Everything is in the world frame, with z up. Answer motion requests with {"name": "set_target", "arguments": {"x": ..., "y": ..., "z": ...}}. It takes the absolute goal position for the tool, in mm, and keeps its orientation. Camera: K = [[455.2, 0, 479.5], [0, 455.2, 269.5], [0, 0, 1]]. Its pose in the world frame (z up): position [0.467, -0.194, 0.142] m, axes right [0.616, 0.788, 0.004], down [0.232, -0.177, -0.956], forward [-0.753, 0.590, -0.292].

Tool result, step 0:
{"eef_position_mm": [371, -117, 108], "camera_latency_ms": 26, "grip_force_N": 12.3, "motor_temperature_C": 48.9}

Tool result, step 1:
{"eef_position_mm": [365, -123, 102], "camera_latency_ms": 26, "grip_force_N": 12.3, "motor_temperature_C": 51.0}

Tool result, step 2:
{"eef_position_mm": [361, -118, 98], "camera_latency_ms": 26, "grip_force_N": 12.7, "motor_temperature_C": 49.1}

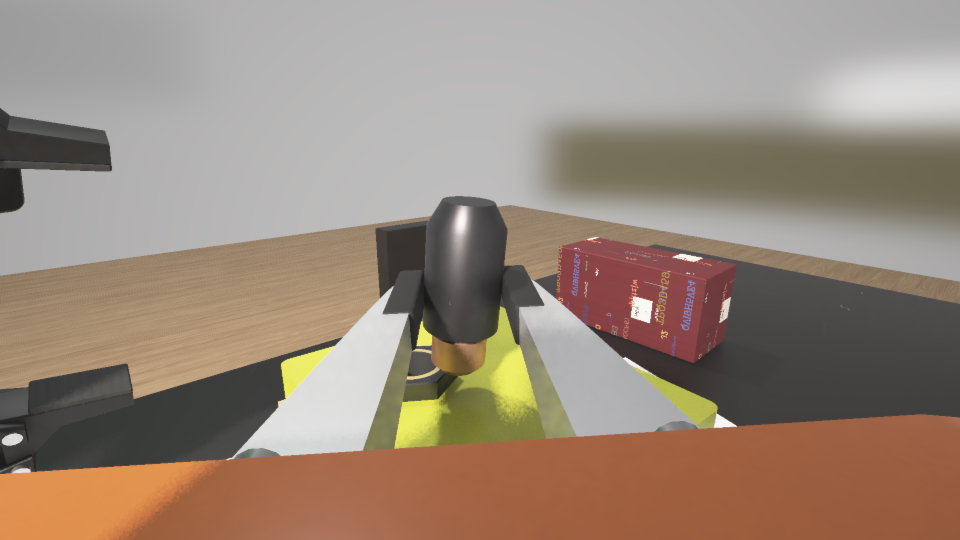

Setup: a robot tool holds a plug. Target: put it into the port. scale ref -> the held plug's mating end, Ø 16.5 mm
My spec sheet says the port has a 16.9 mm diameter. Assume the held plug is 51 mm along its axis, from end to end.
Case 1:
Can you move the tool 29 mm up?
{"name": "set_target", "arguments": {"x": 361, "y": -118, "z": 127}}
